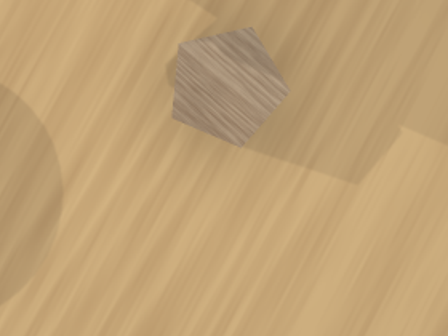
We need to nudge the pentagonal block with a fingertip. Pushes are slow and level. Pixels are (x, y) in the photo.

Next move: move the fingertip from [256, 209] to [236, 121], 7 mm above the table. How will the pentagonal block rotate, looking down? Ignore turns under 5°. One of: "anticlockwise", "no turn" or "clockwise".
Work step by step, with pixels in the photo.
In the photo, it goes mostly up.
The center of mass is at [225, 88].
The push's line passes through the center of mass.
Pushing up, through the center of mass, slides it with almost no turn.
Answer: no turn
